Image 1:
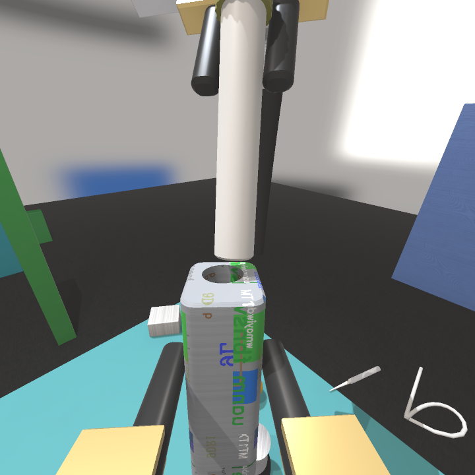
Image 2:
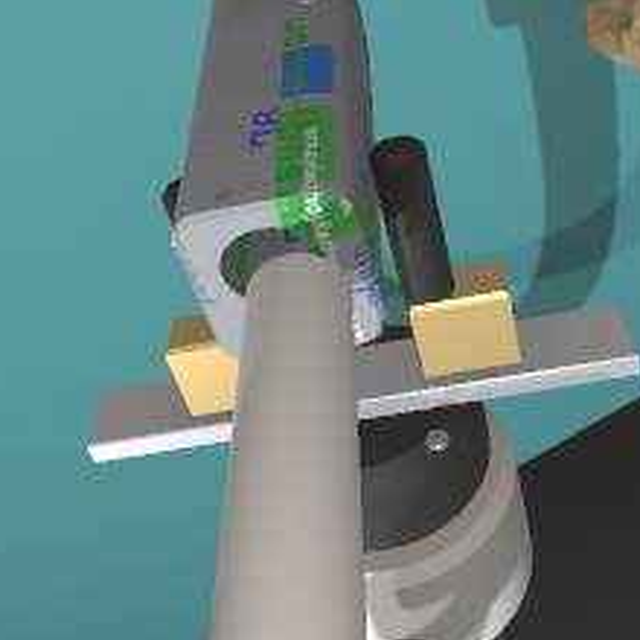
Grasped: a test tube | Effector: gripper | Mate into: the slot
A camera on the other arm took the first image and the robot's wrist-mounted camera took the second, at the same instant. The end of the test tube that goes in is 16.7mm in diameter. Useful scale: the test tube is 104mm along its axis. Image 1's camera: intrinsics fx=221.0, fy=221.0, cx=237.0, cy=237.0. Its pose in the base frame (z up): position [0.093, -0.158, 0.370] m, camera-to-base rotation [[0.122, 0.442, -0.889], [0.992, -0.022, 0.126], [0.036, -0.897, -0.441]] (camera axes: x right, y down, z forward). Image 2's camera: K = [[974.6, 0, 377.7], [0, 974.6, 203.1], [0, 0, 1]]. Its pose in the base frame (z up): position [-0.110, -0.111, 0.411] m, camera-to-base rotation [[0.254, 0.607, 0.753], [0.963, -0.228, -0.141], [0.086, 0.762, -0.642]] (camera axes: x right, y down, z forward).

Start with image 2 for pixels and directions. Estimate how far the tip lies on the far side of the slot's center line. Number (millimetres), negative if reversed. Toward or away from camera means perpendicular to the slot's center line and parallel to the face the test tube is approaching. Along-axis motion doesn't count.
-2.0
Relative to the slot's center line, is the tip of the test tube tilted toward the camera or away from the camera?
away
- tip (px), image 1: x=233, y=256
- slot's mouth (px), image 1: x=222, y=273
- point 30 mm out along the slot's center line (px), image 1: x=222, y=203
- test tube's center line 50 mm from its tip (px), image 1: x=238, y=133
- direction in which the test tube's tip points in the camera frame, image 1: [-0.04, 0.99, 0.14]
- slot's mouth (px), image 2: x=274, y=267
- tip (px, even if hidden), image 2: x=300, y=292
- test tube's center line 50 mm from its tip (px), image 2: x=291, y=553
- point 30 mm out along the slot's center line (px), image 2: x=266, y=414
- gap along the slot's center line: 7.5 mm
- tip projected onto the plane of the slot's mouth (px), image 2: x=300, y=259
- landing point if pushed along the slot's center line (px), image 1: x=233, y=272
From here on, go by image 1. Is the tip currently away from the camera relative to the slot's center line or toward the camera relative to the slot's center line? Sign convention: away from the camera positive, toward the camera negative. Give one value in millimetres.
0.8
